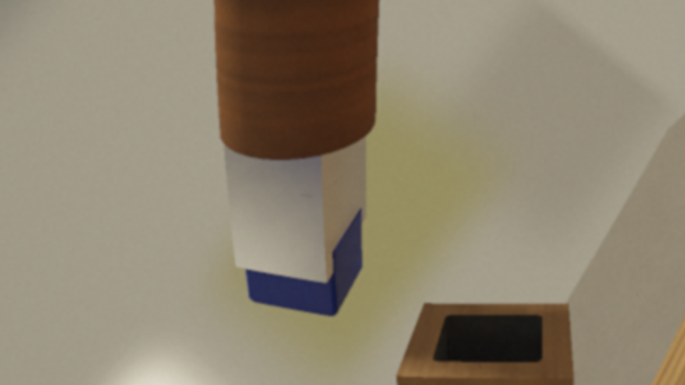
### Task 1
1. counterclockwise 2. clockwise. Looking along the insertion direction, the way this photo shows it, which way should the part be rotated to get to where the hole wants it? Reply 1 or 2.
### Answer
1
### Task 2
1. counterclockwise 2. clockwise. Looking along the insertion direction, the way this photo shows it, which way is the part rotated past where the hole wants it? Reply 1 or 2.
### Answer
2
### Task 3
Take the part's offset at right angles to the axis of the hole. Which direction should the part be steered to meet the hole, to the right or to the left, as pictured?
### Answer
It should be steered to the right.
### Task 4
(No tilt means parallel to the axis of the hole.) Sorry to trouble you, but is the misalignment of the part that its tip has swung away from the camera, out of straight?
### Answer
Yes
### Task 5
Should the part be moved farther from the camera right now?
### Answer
No
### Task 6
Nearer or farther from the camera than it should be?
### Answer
farther
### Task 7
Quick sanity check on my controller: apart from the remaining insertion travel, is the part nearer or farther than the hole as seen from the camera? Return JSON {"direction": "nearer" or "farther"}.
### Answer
{"direction": "farther"}
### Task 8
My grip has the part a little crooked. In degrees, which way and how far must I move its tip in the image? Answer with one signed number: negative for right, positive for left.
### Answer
-4°
